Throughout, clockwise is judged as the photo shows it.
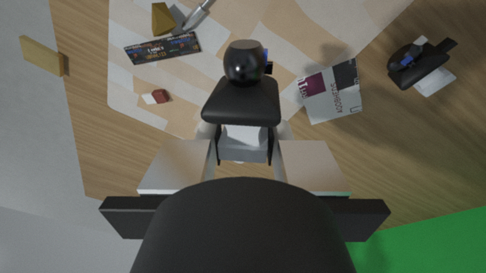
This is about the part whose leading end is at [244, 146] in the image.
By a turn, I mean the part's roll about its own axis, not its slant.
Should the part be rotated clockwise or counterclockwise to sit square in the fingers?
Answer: counterclockwise
